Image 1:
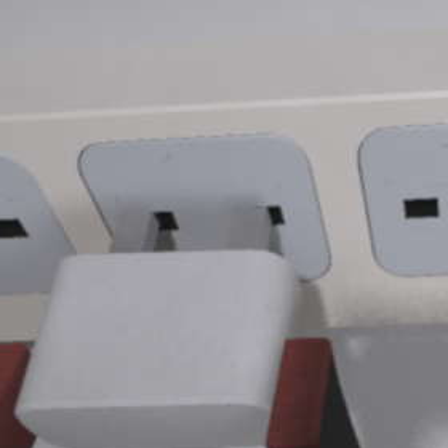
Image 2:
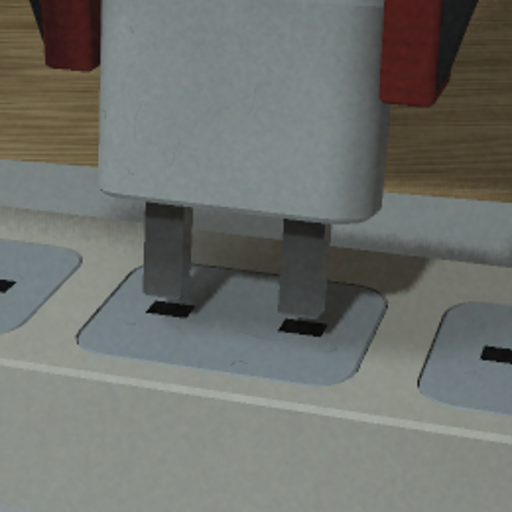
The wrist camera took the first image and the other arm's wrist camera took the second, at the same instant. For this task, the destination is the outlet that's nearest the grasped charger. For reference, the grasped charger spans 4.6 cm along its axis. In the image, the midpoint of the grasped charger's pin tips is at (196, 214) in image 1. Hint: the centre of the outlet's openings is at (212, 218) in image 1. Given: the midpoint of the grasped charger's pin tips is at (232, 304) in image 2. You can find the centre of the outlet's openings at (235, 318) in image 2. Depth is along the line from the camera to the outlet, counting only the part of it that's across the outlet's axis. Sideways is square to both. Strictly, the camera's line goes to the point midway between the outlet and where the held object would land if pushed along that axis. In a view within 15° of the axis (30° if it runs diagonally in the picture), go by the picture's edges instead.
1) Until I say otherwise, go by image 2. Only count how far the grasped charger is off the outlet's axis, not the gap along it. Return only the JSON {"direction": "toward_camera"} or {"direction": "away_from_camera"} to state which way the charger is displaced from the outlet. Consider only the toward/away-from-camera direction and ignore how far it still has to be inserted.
{"direction": "toward_camera"}
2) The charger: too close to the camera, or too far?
Too close
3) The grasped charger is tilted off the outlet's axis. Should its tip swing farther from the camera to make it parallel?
yes
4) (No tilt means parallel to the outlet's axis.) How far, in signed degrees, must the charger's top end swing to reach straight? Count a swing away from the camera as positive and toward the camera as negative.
-11°
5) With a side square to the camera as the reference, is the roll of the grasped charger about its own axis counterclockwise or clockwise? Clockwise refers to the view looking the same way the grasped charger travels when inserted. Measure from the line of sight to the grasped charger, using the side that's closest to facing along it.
clockwise
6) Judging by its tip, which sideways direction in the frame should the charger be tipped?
Right
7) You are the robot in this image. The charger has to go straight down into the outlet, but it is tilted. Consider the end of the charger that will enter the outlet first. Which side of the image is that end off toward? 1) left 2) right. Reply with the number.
1
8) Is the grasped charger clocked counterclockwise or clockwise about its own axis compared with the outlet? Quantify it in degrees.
clockwise, 2°
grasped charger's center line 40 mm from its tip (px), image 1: (162, 395)
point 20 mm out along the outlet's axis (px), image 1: (190, 284)
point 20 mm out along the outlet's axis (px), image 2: (236, 199)
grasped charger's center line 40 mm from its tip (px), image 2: (247, 34)
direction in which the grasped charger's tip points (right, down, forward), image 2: [-0.06, 0.93, 0.36]
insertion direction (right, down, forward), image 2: [0.00, 0.84, 0.54]
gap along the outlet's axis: 5 mm
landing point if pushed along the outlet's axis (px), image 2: (232, 331)
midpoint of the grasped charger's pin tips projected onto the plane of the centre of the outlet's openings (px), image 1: (201, 200)
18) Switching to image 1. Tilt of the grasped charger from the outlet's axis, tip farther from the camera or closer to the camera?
closer
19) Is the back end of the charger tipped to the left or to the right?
right
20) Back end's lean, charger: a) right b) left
a
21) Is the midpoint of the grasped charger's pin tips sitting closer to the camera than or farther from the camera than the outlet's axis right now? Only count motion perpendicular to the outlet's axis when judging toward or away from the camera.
closer
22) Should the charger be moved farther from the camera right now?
Yes
